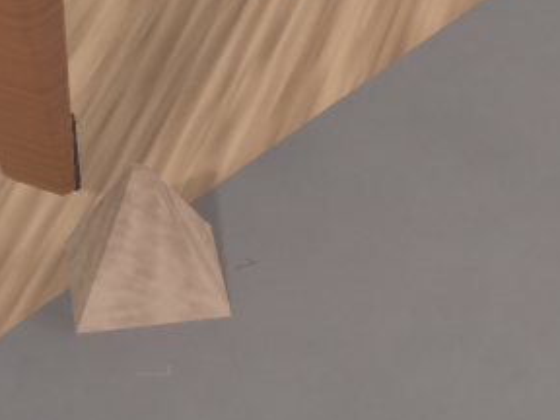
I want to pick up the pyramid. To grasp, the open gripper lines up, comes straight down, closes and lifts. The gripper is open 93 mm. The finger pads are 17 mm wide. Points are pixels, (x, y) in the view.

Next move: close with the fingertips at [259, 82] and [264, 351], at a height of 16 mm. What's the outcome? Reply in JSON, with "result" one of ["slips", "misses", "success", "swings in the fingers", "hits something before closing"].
{"result": "misses"}
